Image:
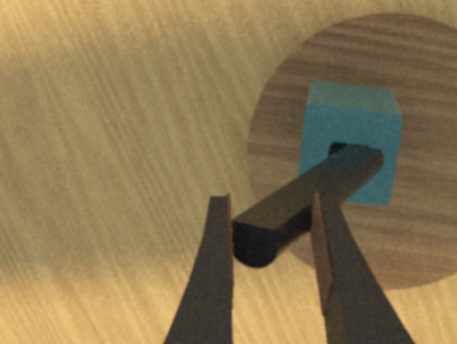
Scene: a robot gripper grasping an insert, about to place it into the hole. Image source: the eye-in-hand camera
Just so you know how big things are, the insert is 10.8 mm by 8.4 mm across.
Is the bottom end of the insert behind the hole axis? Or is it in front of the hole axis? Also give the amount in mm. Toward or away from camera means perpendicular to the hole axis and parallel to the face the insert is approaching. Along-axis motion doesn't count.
0 mm

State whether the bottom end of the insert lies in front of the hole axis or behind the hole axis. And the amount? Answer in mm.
0 mm

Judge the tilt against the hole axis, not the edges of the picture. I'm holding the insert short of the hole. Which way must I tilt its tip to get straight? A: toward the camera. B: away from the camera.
A

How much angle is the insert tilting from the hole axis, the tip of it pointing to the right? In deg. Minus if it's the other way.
20

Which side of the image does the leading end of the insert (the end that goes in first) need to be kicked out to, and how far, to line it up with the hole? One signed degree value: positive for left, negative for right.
20°
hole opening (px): (348, 155)
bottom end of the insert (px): (363, 158)
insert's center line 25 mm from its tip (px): (328, 184)
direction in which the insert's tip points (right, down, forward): [0.52, -0.32, 0.79]
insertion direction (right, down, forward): [0.19, -0.38, 0.90]
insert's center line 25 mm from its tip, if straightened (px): (367, 190)
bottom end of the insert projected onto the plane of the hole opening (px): (363, 153)
